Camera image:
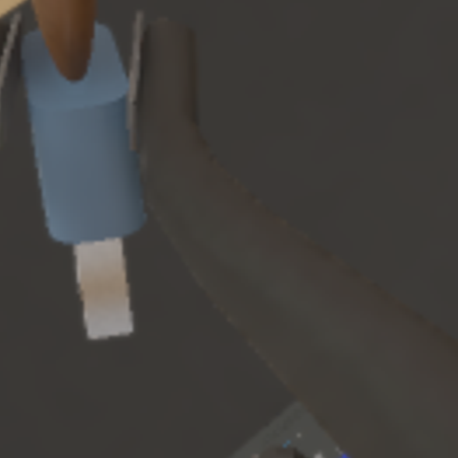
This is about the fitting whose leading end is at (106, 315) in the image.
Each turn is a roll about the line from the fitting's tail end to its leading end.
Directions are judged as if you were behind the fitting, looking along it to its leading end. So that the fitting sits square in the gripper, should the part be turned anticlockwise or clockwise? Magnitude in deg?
11° clockwise
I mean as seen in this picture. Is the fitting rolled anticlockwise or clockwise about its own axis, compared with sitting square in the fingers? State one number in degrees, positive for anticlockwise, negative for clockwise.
11
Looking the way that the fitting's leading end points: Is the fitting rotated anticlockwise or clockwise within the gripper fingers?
anticlockwise
